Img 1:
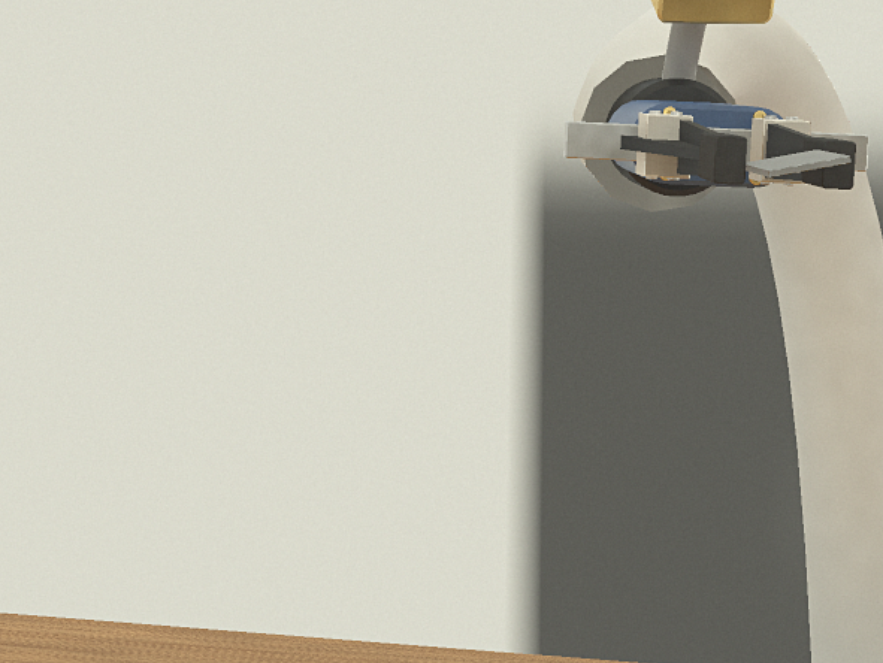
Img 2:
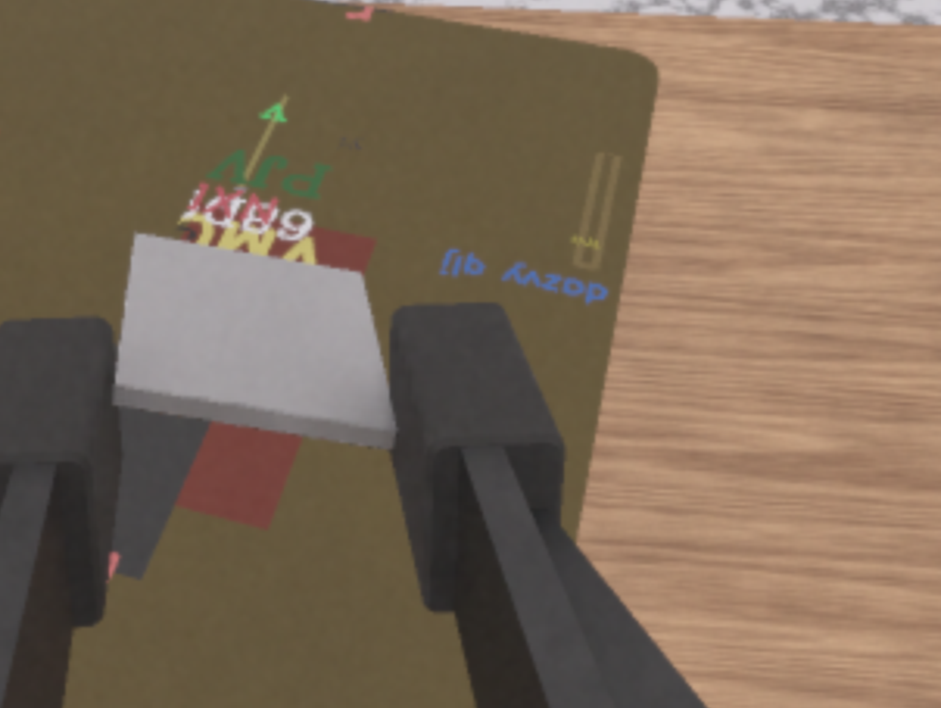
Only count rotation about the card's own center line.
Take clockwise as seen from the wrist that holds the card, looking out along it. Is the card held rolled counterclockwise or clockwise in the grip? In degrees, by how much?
Clockwise, 13°

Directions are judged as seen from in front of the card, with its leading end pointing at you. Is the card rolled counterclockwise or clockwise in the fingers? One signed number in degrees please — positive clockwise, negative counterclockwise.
-13

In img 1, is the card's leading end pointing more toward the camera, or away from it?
Toward

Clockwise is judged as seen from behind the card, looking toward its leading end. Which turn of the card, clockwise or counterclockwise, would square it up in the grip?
Counterclockwise

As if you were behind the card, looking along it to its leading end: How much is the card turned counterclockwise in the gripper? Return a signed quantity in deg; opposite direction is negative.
-13
